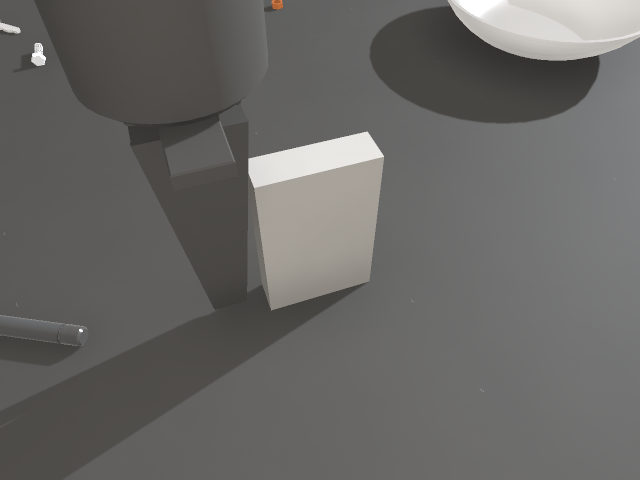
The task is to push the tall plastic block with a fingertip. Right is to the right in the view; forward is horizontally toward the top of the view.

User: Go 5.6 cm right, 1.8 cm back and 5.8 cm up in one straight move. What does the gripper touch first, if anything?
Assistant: The tall plastic block
